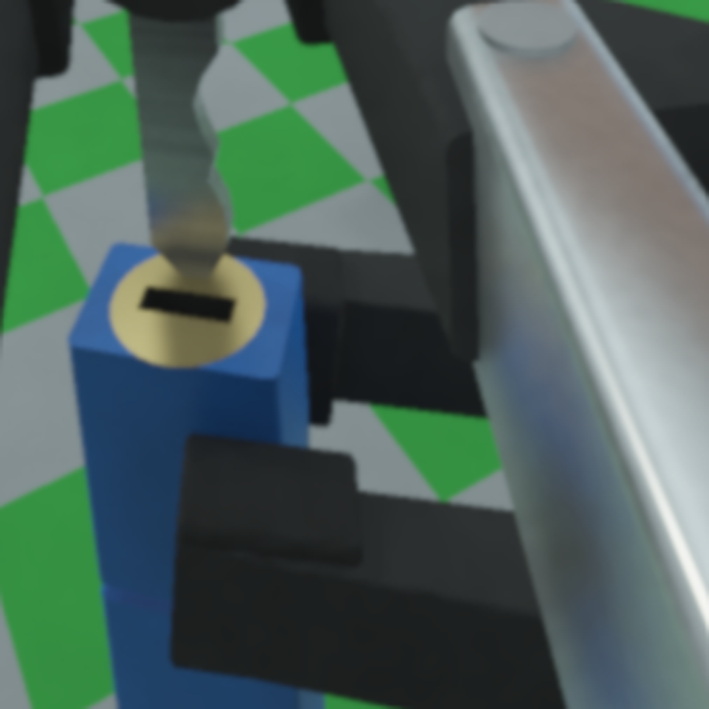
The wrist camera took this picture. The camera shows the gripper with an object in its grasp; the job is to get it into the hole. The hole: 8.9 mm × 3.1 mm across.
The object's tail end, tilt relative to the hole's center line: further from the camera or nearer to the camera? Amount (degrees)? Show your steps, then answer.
If it were straight, the object would be seen about 49° from end-on
It's seen about 49° from end-on
Its tail end leans 49 - 49 = 0°
So: 0°
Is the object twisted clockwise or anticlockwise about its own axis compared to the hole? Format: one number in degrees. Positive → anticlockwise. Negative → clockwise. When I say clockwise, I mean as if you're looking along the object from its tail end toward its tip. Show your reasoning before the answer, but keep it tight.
Across its tip, its midline runs from (185, 267) to (210, 270)
Matched to the hole, that would run from (185, 266) to (210, 270)
So it's rolled about 1° anticlockwise
So: 1
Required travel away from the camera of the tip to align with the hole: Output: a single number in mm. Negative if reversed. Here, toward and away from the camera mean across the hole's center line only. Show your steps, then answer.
Tip at (198, 268), hole at (187, 304)
Gap along the axis ≈ 0.1 mm
Pushed straight in, it lands at (198, 269)
Its miss has a component of 33.3 px further from the camera
Scale that way ≈ 7.82 px/mm
Offset = 33.3 / 7.82 = 4.3 mm
So: -4.3
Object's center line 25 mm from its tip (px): (177, 37)
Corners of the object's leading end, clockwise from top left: (188, 258), (213, 261), (207, 279), (182, 276)
